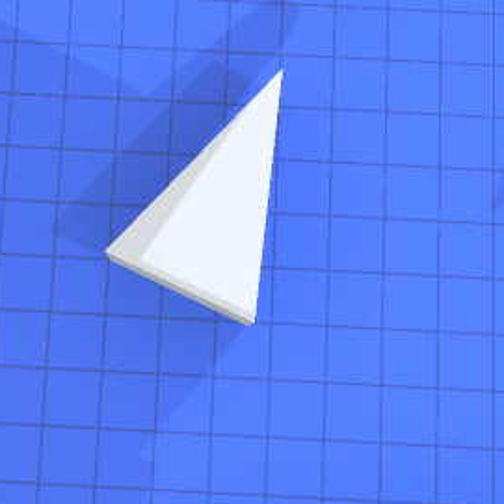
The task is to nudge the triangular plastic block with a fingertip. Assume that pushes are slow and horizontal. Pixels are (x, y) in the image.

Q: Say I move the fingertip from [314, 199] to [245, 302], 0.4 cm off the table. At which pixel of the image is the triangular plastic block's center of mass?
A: [212, 219]

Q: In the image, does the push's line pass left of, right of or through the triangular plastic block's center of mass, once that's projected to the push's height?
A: Right of it

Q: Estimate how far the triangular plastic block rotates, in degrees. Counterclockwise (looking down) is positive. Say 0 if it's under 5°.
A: -17
